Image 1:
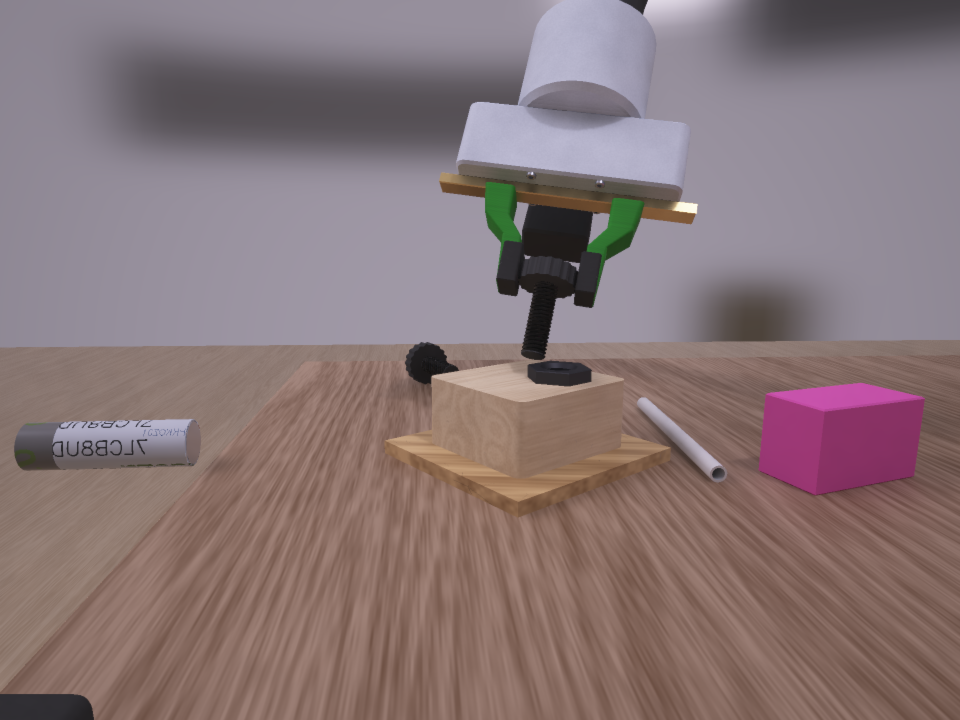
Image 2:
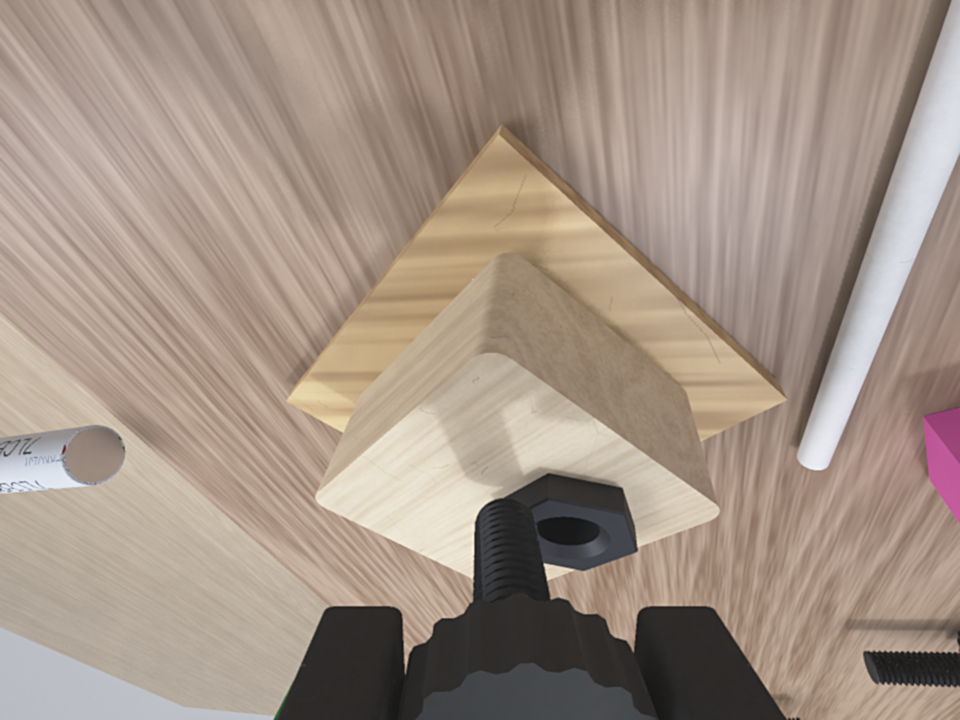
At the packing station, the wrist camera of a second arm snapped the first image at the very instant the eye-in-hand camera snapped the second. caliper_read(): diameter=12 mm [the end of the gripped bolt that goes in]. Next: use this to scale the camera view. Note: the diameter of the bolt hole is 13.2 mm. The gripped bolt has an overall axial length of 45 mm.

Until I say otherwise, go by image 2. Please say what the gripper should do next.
Tilt the gripped bolt's rear end 8° left and 28° farther from the camera, pivoting on its leading end. Shift the gripped bolt 12.5 mm right and 9.0 mm farther from the camera. Then slide it straight in.
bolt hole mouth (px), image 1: [559, 366]
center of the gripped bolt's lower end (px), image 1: [532, 356]
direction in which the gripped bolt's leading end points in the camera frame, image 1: [-0.21, 0.94, -0.28]
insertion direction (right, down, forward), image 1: [-0.01, 0.98, 0.19]
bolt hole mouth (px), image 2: [567, 539]
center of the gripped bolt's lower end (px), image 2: [504, 523]
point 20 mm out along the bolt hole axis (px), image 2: [569, 646]
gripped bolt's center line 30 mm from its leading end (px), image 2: [516, 653]
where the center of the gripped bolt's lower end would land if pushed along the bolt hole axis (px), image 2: [506, 510]
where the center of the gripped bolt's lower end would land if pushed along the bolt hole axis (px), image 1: [532, 361]

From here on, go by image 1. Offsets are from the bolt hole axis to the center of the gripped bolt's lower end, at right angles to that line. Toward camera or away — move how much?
9.3 mm toward the camera.

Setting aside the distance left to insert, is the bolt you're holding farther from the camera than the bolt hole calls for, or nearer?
Farther
